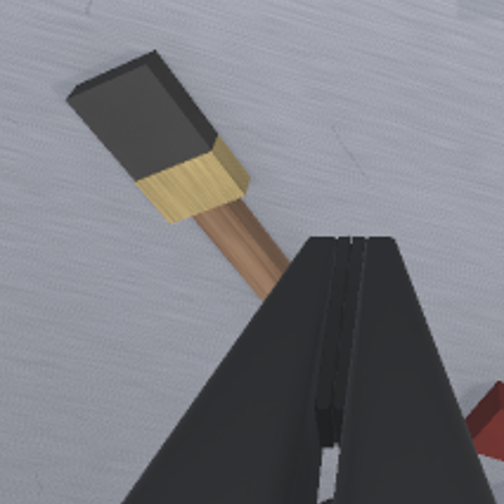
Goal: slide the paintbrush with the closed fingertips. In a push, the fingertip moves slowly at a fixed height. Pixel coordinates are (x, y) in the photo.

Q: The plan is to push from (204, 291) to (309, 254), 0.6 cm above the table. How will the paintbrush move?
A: It slides, and turns counterclockwise by about 25° (seen from above).
